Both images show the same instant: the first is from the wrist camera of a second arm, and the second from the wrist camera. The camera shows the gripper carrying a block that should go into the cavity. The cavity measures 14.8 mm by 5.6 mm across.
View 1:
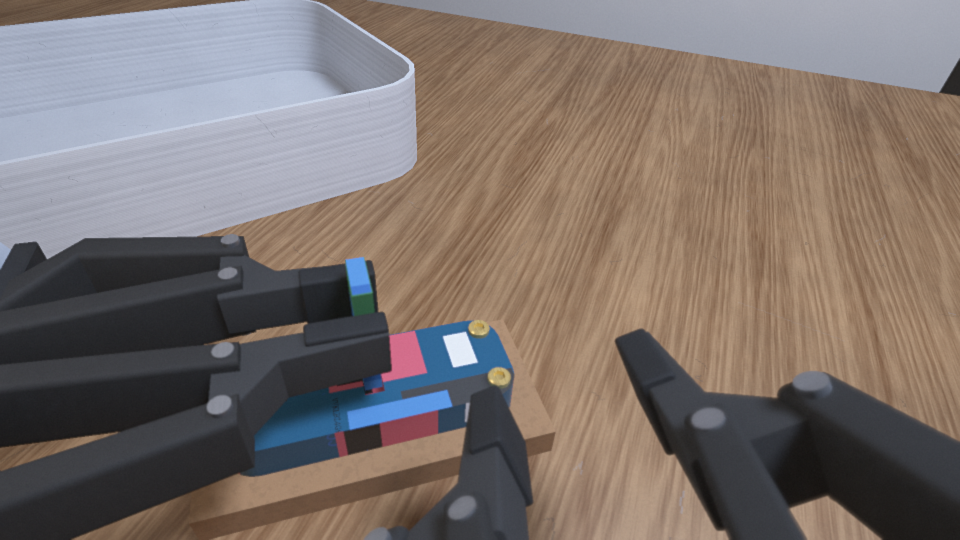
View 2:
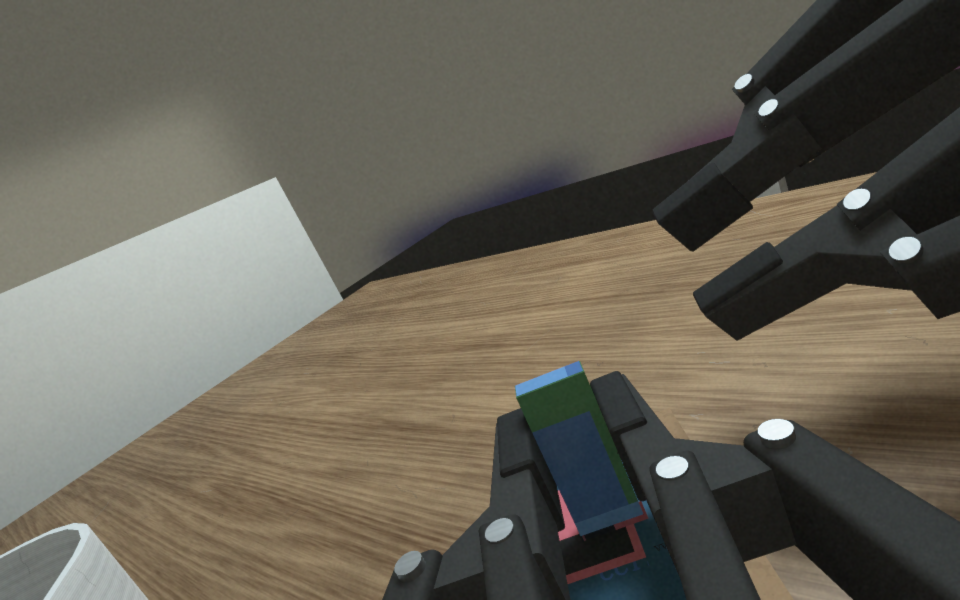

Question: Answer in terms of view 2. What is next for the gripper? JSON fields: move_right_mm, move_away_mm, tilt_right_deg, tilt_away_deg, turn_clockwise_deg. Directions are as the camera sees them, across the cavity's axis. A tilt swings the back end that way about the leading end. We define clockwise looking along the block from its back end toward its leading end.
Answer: {"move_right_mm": 0.3, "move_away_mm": 0.1, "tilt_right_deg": 0, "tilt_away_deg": 0, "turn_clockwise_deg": 0}

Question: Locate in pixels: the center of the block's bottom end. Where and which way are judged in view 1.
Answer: x=370, y=369

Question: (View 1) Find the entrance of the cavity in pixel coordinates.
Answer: x=371, y=373

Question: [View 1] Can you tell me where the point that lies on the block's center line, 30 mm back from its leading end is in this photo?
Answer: x=360, y=294

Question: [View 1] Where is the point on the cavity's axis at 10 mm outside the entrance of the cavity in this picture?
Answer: x=368, y=350

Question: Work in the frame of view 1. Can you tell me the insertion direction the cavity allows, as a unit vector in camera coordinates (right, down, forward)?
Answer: [-0.05, 0.77, 0.64]

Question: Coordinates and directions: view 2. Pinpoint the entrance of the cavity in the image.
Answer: x=612, y=520

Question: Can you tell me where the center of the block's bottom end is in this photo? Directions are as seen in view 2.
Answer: x=609, y=517

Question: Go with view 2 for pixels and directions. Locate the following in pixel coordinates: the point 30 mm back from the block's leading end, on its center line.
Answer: x=559, y=404

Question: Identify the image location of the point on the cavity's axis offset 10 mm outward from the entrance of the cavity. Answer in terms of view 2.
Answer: x=596, y=485

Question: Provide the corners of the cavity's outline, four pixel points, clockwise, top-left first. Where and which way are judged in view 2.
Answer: x=578, y=523, x=641, y=500, x=648, y=518, x=582, y=541

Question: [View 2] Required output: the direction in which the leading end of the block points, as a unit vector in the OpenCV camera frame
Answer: [0.40, 0.87, 0.29]

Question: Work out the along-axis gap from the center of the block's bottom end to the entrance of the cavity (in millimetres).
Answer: 1 mm

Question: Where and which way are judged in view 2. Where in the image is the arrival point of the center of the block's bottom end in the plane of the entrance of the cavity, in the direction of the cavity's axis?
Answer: x=611, y=521

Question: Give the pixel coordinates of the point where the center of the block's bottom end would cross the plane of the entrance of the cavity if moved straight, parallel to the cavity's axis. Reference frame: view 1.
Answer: x=370, y=372
